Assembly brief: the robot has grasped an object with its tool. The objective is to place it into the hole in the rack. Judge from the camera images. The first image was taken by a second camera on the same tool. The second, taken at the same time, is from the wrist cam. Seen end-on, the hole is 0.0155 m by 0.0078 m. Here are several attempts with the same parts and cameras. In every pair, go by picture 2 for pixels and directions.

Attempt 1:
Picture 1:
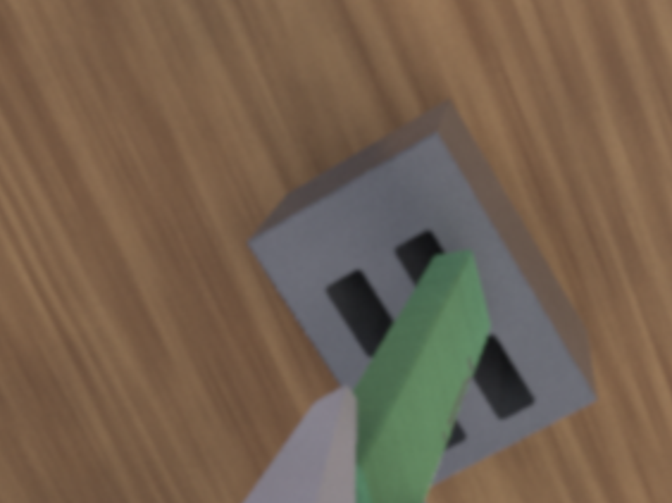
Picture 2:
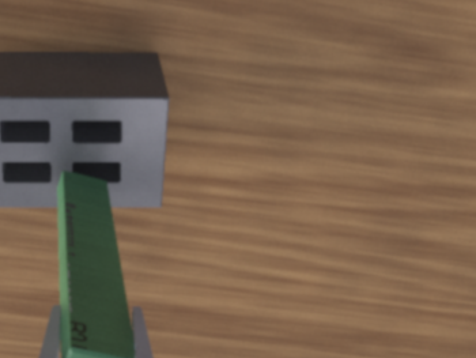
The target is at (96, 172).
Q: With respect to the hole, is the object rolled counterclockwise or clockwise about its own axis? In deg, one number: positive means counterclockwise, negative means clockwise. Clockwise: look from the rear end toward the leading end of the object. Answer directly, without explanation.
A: -17.0
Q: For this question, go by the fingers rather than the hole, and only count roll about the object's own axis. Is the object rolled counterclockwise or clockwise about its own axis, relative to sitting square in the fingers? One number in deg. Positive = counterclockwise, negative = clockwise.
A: -16.7
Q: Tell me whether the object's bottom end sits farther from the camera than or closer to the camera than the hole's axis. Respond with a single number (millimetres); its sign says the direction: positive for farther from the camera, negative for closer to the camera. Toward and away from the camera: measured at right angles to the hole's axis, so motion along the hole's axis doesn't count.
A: +3.2
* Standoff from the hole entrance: 1.9 mm

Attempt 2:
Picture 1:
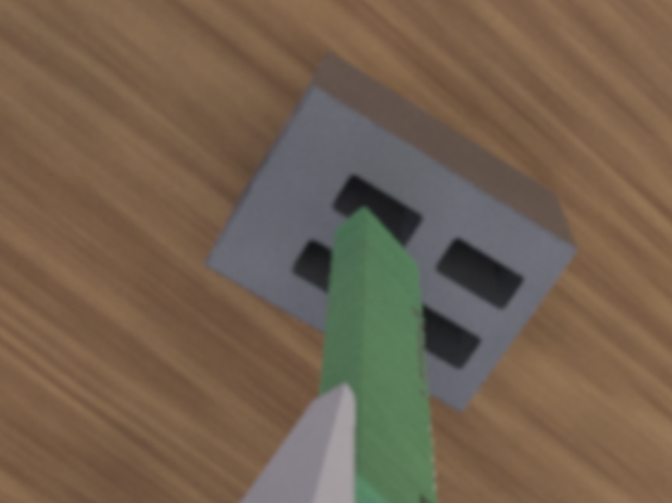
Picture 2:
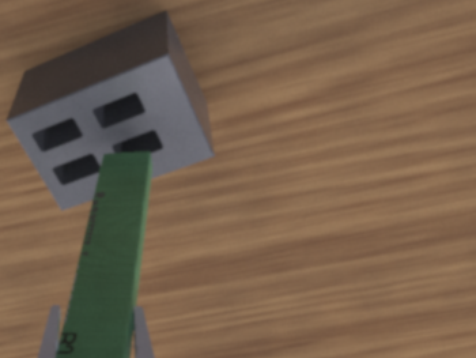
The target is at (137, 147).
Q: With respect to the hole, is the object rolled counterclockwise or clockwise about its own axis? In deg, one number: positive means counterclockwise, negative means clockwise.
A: -17.9
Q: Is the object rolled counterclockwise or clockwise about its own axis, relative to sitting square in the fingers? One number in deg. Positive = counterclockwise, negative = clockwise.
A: +8.5
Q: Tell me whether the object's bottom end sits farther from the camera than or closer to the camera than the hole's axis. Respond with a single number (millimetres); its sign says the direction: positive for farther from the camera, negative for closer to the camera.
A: -1.4
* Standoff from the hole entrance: 11.1 mm
